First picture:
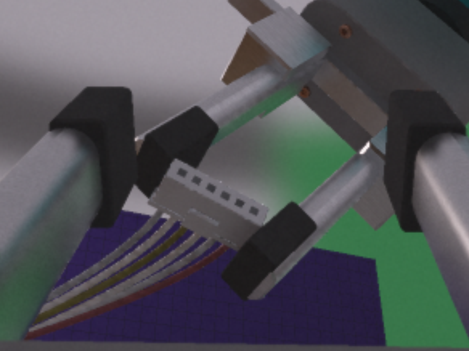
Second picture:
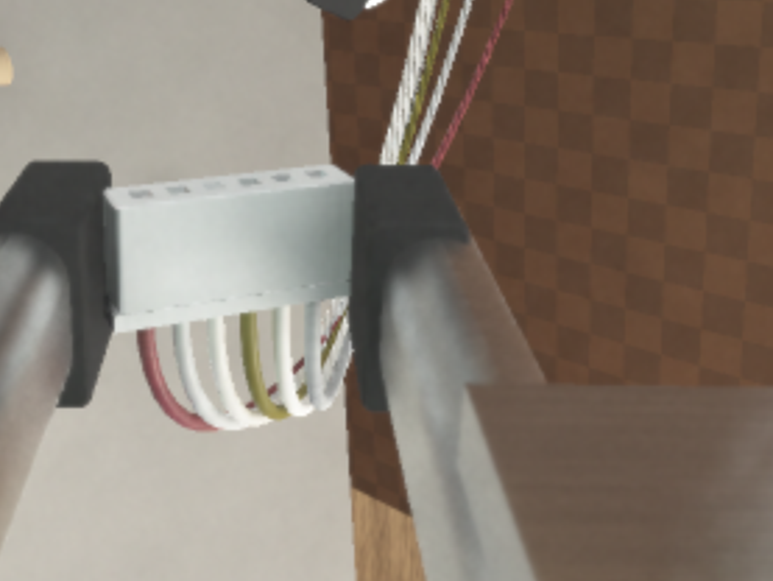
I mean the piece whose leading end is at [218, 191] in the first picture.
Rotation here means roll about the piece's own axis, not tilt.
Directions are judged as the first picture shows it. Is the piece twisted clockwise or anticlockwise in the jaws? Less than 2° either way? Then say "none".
anticlockwise

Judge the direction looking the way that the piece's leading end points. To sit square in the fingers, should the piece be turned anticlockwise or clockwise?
anticlockwise

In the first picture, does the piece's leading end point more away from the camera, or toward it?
toward

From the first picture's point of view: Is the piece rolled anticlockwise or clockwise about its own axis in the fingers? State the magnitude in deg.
22° anticlockwise

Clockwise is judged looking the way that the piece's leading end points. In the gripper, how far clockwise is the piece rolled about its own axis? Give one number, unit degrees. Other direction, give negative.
22
